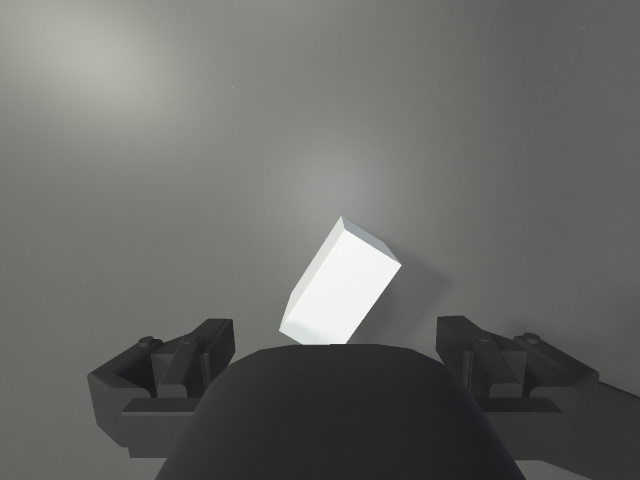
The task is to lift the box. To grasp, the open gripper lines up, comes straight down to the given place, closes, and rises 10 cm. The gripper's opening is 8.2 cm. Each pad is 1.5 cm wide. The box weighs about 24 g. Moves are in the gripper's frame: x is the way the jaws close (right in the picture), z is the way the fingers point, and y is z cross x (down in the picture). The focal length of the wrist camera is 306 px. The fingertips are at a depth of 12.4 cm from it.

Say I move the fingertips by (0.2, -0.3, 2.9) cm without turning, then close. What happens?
It's held firmly, and lifts cleanly.
